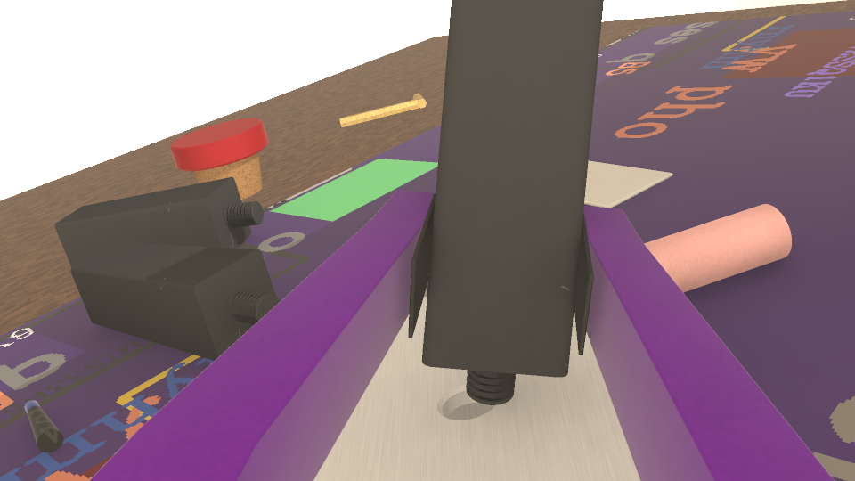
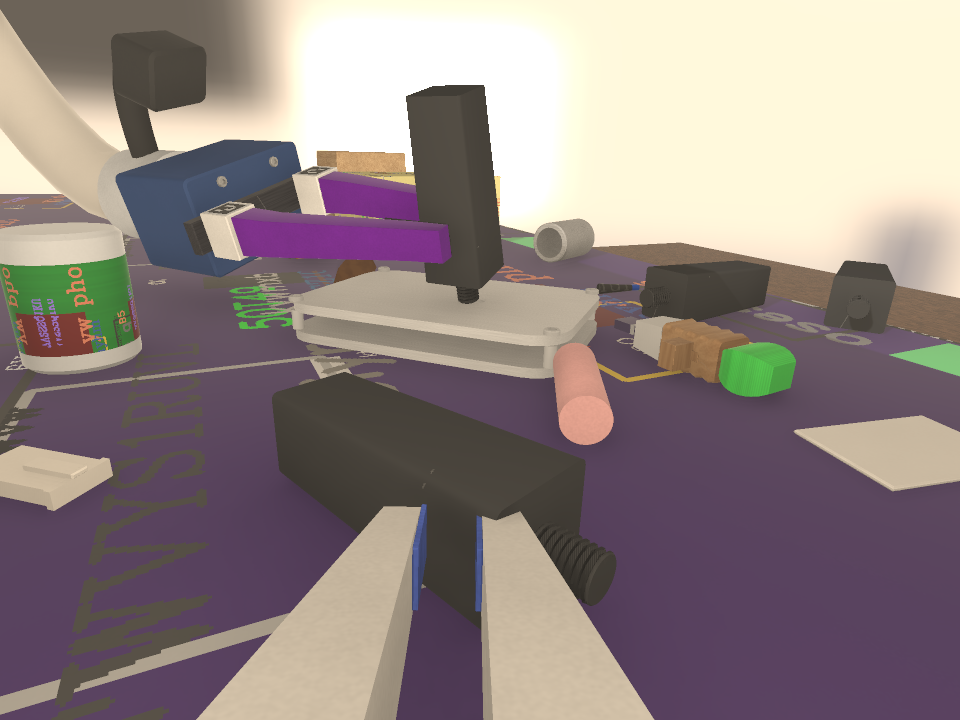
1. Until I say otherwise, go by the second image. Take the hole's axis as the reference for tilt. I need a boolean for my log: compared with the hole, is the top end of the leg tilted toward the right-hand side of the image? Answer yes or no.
no

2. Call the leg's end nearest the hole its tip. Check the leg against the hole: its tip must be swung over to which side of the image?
Left

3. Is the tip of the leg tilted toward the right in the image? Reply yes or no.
yes

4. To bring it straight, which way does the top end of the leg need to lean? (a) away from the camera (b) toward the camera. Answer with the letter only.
a

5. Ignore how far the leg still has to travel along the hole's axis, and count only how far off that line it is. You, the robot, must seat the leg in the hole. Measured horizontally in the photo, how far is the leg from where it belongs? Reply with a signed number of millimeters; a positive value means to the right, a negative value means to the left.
-2.0 mm

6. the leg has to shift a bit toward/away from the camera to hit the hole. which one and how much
away, 4.3 mm

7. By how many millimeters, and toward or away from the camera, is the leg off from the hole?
4.3 mm toward the camera.
